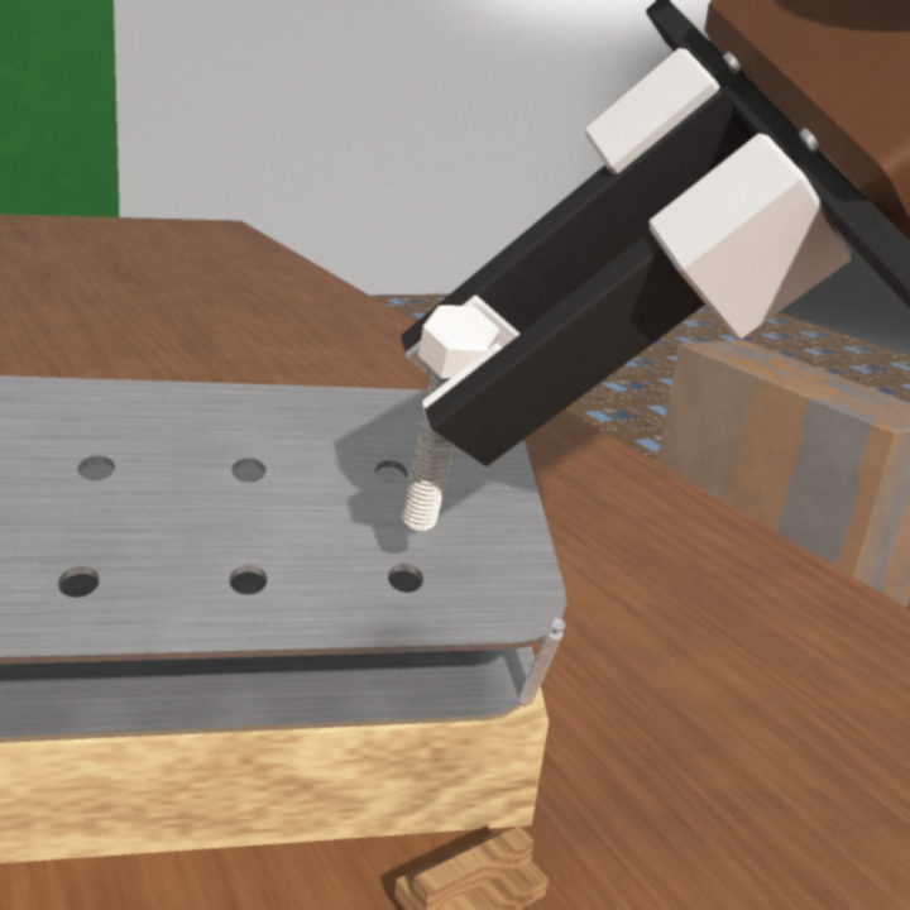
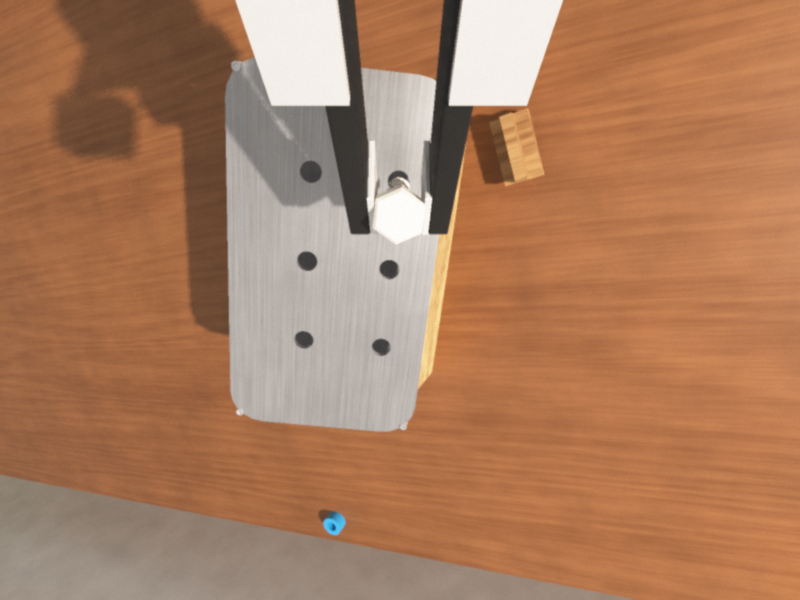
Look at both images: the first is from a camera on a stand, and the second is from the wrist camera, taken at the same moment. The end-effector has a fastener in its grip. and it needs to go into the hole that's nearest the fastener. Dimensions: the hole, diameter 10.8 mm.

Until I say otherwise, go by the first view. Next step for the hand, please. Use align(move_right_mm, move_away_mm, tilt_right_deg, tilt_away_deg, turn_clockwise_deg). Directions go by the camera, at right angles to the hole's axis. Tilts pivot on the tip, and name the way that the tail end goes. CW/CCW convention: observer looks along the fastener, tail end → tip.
align(-0.1, -0.1, 0, 0, 0)
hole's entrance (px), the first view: [405, 578]
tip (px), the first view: [419, 518]
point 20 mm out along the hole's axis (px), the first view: [415, 535]
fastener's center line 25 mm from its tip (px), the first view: [433, 455]
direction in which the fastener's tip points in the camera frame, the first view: [-0.17, 0.70, 0.69]
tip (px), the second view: [398, 188]
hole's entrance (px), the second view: [398, 181]
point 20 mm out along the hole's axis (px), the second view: [398, 186]
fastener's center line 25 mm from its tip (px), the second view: [398, 196]
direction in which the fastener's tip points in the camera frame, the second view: [0.00, -0.35, 0.94]
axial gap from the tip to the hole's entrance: 27.4 mm
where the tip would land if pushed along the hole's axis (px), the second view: [398, 181]
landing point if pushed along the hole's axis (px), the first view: [406, 577]
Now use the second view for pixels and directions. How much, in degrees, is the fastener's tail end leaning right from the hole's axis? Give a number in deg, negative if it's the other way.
0
